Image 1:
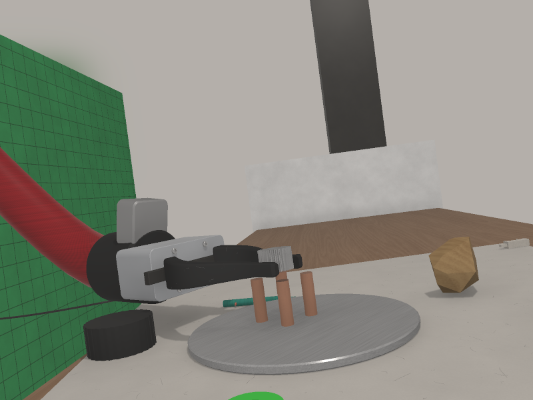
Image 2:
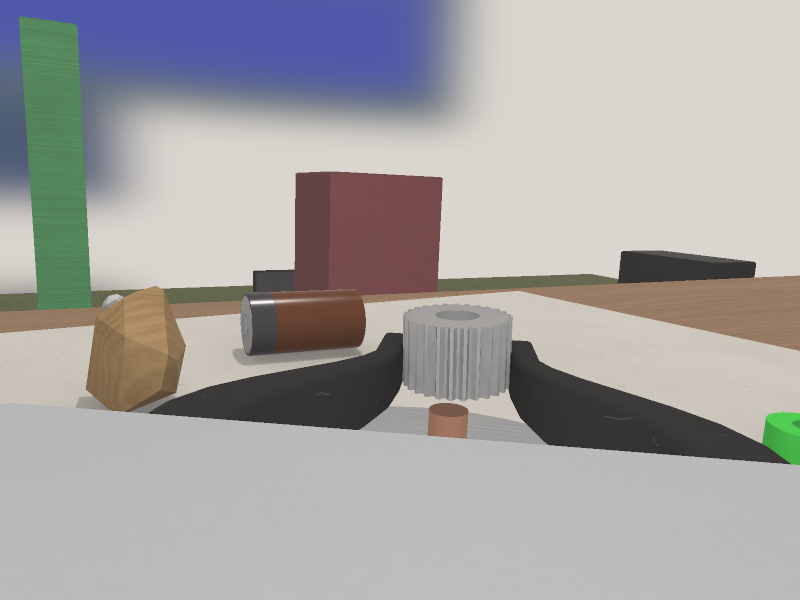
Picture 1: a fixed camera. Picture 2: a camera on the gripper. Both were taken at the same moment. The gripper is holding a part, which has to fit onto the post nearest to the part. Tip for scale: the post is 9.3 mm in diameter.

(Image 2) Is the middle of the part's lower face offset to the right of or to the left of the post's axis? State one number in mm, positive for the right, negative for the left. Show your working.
Lower end at (455, 381), post at (448, 409)
Gap along the axis ≈ 7.7 mm
Pushed straight on, it lands at (453, 413)
Its miss has a component of 5.5 px to the right
Scale that way ≈ 4.32 px/mm
Offset = 5.5 / 4.32 = 1.3 mm
=> 1.3
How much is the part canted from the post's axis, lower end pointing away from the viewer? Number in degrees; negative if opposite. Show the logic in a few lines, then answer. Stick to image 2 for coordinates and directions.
Lower end at (455, 381)
10 mm back along its center line: (456, 339)
If it were straight, that would be at (458, 338)
The difference has a component of 0.4 px toward the viewer
At about 1.04 px/mm, that's 0.4 / 1.04 = 0.4 mm
Its upper end leans asin(0.4 / 10) = 2° that way, so its lower end points away from the viewer
=> 2
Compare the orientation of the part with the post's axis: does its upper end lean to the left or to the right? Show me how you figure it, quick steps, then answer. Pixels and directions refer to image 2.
Lower end at (455, 381)
10 mm back along its center line: (456, 339)
If it were straight, that would be at (458, 338)
The difference has a component of 1.3 px to the left
At about 4.46 px/mm, that's 1.3 / 4.46 = 0.3 mm
Its upper end leans asin(0.3 / 10) = 2° that way, so its lower end points to the right
=> Left
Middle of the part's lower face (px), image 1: (277, 270)
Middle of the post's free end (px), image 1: (282, 280)
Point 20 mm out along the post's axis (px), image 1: (278, 252)
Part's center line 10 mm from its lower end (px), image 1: (275, 256)
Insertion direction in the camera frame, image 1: [0.13, 0.99, 0.01]
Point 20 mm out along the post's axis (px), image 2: (453, 326)
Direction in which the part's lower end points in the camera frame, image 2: [-0.01, 0.98, 0.21]
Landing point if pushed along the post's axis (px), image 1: (278, 280)
